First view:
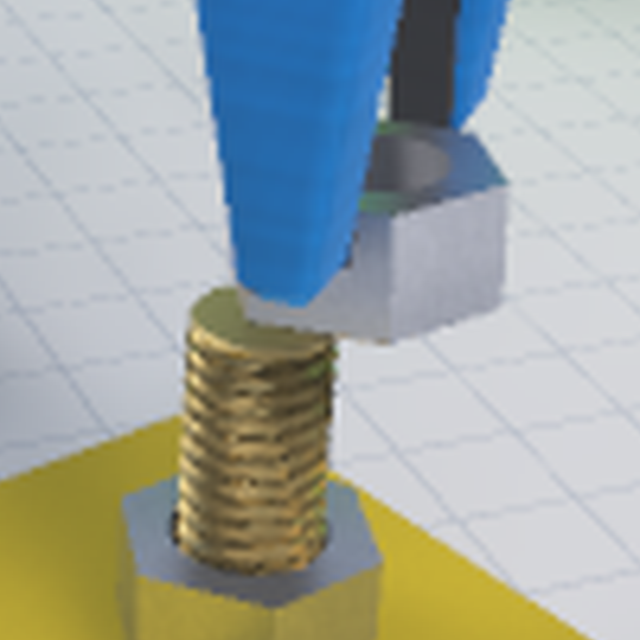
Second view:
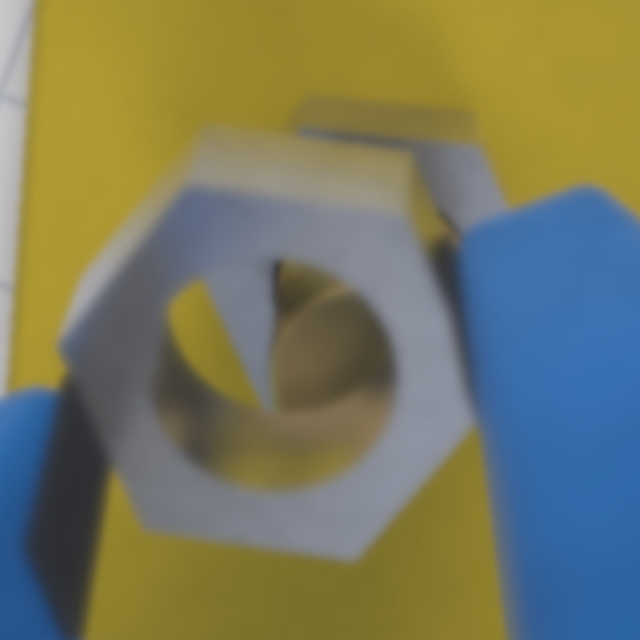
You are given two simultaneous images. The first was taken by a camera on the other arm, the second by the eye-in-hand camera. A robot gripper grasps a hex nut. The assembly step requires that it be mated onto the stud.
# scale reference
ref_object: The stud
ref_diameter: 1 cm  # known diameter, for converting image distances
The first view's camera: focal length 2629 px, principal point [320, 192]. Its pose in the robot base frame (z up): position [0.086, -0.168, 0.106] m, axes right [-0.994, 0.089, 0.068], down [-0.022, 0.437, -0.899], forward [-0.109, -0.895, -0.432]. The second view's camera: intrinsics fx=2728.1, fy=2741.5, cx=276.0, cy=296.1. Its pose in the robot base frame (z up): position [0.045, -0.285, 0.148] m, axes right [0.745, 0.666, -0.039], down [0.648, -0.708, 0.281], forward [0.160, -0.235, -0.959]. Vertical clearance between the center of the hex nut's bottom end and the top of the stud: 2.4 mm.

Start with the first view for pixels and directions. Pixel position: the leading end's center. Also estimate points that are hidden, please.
[361, 288]

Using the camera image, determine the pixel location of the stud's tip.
[264, 314]

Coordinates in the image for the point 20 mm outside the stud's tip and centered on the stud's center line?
[283, 22]

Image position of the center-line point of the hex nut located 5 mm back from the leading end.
[363, 214]

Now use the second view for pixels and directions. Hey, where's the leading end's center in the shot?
[285, 303]

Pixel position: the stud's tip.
[372, 383]

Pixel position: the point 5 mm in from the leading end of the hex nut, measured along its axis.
[277, 345]

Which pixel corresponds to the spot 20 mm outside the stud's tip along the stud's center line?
[369, 541]

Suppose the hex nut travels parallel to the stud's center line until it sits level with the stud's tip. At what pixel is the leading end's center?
[287, 288]

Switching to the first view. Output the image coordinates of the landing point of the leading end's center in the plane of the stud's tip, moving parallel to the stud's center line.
[358, 321]

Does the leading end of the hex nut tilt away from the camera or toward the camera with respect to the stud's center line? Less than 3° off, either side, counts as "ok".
toward

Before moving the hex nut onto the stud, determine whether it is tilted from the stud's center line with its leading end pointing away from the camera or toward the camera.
toward

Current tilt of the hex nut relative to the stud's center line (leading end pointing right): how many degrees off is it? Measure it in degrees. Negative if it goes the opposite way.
3

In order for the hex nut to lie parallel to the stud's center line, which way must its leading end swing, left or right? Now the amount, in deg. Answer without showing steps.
3° left

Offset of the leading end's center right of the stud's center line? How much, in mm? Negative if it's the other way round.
6

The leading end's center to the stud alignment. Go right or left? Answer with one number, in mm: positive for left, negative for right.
6

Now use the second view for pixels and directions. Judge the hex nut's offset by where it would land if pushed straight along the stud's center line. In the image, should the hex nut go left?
No

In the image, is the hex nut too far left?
Yes
